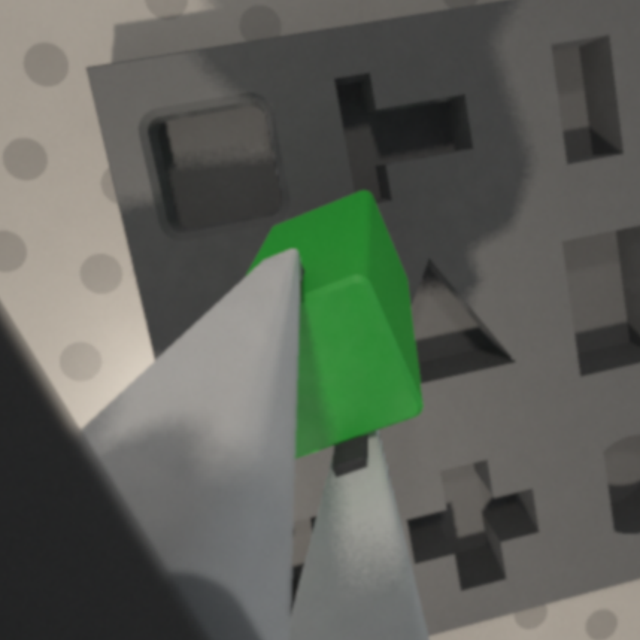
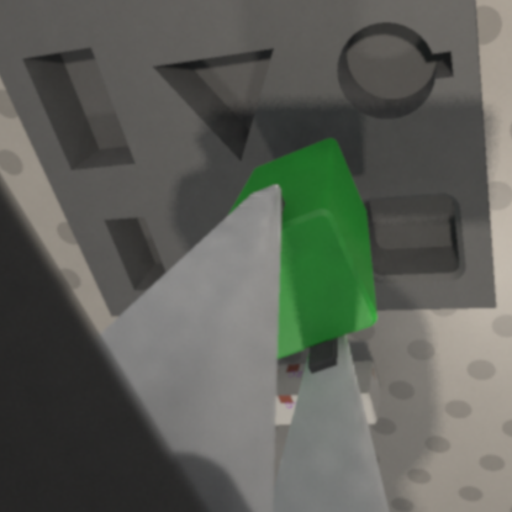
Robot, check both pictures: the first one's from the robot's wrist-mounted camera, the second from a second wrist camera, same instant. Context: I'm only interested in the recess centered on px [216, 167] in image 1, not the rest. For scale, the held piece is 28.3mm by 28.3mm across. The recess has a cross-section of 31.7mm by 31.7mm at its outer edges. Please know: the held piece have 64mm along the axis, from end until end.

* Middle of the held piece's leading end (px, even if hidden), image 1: [339, 256]
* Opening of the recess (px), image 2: [410, 240]

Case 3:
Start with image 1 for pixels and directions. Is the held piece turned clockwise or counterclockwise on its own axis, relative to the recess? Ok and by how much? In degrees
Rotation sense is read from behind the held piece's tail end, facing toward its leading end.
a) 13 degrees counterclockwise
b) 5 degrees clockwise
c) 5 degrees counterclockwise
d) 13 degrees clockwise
a

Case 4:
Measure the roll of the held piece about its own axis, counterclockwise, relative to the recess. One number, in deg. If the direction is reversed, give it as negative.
+13

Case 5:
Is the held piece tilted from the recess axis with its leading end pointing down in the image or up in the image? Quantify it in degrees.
11 degrees up

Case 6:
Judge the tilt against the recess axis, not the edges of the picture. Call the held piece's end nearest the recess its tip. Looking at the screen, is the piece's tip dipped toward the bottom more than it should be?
No
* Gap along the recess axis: 13 mm
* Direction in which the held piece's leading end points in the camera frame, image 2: [0.02, -0.31, 0.95]
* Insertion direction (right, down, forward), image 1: [-0.14, -0.12, 0.98]

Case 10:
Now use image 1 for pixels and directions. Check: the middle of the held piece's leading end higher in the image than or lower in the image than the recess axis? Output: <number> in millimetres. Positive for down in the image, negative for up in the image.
+23
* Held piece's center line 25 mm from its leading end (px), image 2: [304, 221]
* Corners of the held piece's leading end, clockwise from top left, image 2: [255, 170], [332, 139], [364, 213], [289, 242]

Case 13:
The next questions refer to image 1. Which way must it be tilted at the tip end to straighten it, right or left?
left

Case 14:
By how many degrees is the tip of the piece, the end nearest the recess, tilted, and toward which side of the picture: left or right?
9° to the right
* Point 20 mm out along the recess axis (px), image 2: [406, 276]
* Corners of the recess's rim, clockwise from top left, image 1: [143, 118], [262, 98], [285, 214], [169, 236]
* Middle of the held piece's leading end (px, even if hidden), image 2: [310, 192]
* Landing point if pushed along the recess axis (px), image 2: [318, 174]
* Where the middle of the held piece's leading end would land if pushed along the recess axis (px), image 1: [334, 250]
